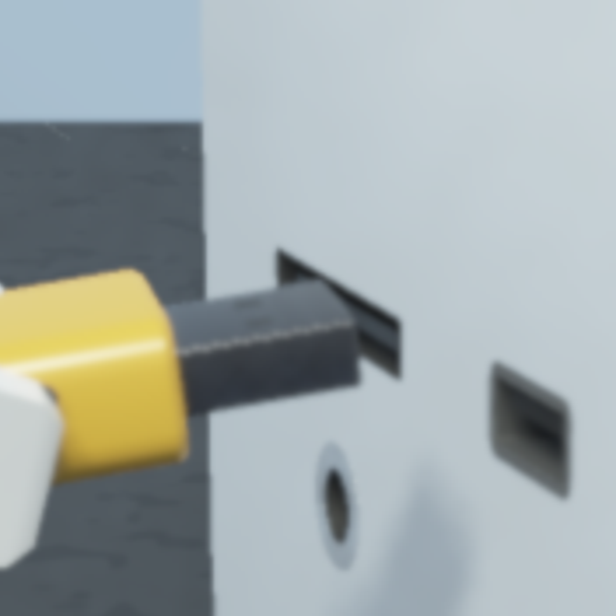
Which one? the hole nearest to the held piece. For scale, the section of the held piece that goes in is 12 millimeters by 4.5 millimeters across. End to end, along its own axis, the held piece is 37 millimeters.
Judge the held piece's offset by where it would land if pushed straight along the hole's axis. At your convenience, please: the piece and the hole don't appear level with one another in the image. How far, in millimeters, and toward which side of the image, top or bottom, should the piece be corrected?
Toward the bottom, 8 mm
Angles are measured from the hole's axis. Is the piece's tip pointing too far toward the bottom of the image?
No
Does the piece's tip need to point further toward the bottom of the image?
Yes
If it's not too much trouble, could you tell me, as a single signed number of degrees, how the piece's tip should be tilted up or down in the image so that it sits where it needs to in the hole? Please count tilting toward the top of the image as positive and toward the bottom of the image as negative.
-4°
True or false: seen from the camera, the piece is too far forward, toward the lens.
True
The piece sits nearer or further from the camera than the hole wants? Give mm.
Nearer, 2 mm.
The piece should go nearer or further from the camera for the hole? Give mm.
Further, 2 mm.
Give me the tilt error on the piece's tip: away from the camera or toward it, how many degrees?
Toward the camera, 11°
